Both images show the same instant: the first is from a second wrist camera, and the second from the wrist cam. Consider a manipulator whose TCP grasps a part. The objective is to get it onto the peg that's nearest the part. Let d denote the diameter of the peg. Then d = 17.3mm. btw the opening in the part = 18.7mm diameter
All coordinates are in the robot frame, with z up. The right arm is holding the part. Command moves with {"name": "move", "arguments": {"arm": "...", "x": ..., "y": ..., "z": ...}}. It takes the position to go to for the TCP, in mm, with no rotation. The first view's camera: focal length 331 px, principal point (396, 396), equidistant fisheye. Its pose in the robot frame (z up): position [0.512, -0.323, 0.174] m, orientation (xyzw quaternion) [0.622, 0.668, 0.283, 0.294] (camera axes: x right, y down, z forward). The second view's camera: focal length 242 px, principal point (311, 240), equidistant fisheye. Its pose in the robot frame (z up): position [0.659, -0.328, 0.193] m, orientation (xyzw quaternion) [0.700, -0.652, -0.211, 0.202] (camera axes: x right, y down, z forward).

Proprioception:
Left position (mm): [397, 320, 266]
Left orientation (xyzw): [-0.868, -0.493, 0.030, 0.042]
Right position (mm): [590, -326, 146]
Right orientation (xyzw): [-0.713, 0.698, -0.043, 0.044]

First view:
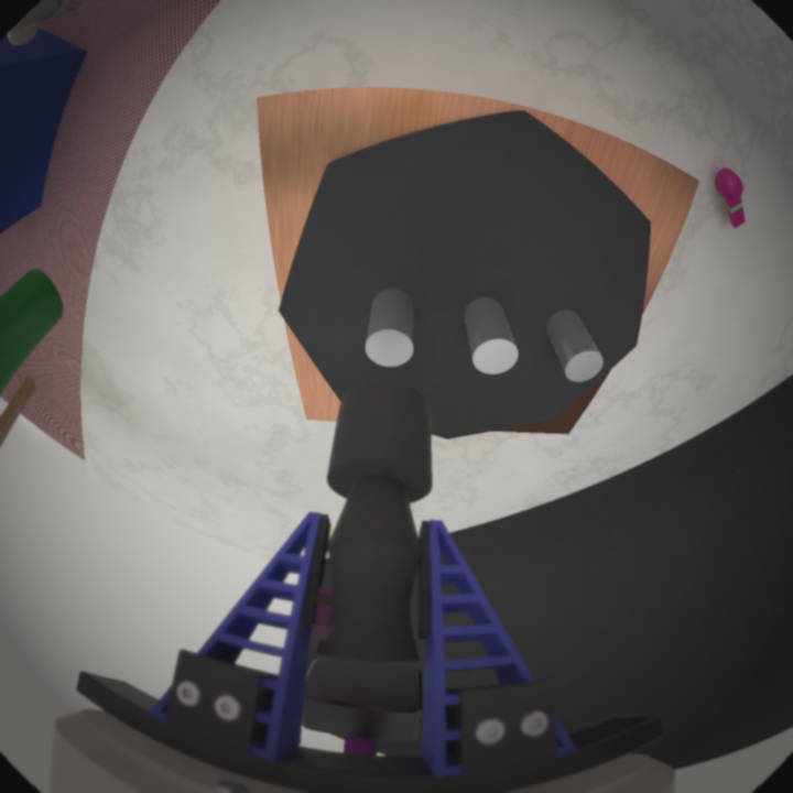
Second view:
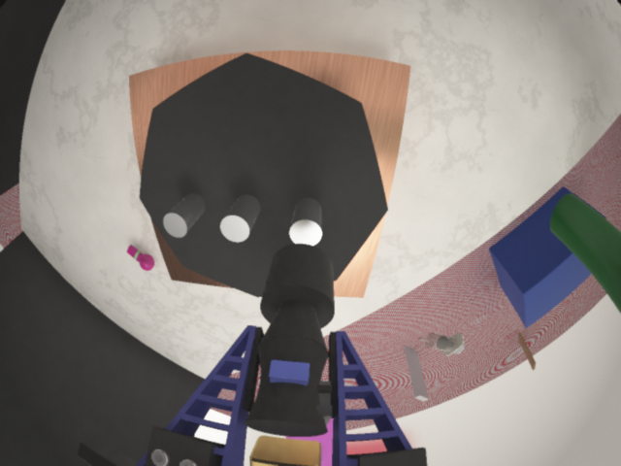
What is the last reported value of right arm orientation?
[-0.713, 0.698, -0.043, 0.044]
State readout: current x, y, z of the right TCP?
[590, -326, 146]
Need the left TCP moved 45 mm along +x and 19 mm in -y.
{"name": "move", "arguments": {"arm": "left", "x": 442, "y": 301, "z": 266}}
